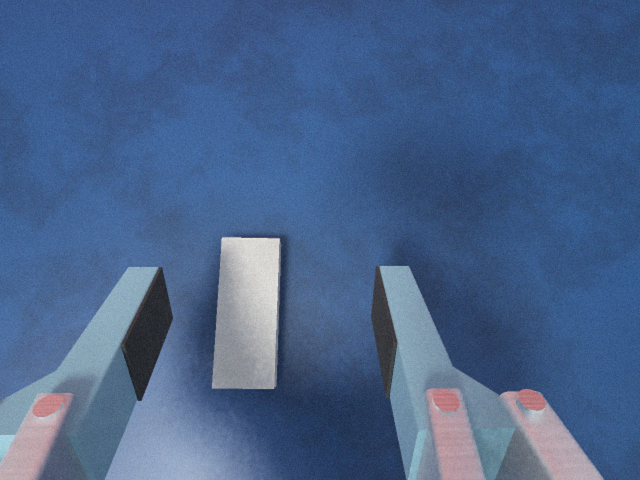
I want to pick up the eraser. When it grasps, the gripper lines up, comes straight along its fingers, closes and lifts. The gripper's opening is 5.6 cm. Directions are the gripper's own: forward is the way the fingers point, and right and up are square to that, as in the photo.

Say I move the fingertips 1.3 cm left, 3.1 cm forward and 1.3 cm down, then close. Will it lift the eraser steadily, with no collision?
Yes.

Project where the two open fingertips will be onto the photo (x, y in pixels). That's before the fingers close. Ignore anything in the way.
(160, 265) and (321, 264)

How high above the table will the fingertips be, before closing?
1.6 cm

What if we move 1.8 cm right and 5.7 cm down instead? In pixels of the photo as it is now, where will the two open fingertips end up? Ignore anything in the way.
(250, 425) and (413, 423)

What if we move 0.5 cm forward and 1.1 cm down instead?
(179, 311) and (368, 310)

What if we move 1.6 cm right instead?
(226, 293) and (429, 292)

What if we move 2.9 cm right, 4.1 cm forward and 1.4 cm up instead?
(281, 183) and (447, 183)
